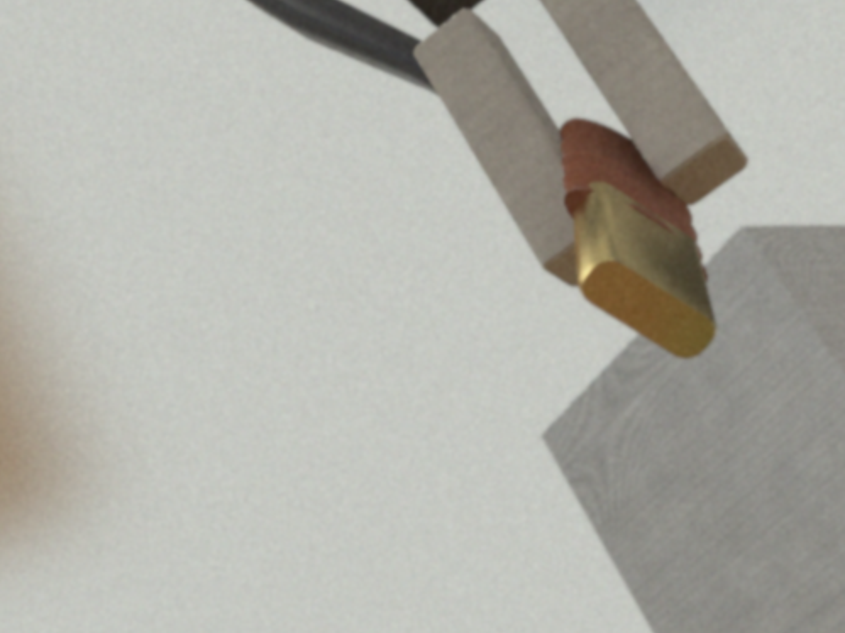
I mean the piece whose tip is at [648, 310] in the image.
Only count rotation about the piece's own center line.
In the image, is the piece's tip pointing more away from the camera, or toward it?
toward
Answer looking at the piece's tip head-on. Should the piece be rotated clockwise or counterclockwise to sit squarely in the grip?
clockwise
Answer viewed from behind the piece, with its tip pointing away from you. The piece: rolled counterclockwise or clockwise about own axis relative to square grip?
clockwise
